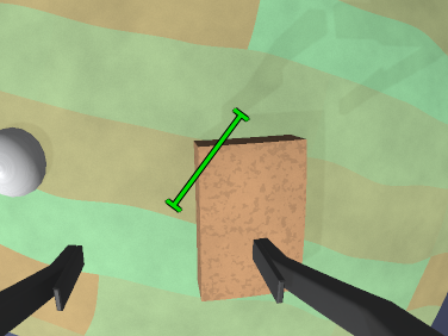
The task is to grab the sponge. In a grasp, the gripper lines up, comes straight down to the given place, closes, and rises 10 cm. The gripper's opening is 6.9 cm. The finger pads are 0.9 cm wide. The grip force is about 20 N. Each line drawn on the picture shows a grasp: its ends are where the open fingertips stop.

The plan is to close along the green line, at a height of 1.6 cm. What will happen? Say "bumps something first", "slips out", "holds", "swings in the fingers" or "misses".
slips out
